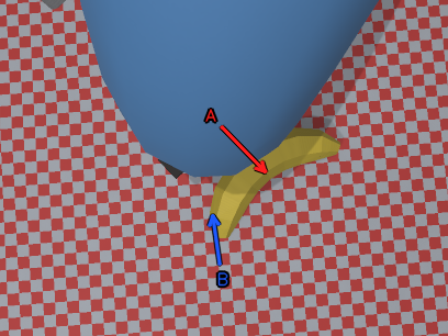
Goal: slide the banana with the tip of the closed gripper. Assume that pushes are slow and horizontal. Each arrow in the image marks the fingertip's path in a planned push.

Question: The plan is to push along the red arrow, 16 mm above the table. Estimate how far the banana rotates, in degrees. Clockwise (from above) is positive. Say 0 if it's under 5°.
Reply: 0
